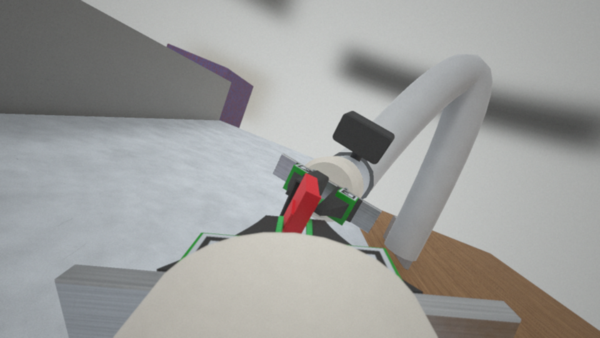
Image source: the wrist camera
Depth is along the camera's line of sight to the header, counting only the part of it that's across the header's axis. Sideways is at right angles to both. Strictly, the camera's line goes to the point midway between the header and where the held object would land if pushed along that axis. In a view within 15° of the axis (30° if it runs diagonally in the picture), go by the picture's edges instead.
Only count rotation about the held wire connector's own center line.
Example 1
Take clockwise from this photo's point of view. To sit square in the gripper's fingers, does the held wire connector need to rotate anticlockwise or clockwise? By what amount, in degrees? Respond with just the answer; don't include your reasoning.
anticlockwise, 21°

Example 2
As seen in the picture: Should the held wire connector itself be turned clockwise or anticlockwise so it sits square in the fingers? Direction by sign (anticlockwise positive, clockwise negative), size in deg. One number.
21

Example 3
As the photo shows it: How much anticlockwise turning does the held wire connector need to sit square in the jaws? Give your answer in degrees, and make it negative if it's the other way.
21

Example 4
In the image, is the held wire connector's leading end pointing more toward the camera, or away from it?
away

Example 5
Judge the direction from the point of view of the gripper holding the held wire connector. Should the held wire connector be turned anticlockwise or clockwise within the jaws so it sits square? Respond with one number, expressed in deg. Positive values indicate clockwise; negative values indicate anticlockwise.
-21
